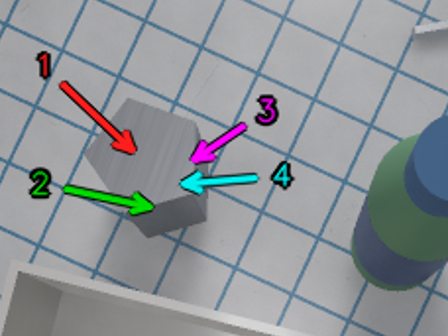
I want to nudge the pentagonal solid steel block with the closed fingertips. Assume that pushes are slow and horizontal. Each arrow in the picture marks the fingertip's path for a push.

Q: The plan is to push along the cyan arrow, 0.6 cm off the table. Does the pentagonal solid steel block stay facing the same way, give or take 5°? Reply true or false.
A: true

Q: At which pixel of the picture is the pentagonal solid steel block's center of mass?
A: [155, 173]

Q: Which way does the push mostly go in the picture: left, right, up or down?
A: left

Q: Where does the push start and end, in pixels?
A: From [255, 178] to [184, 183]
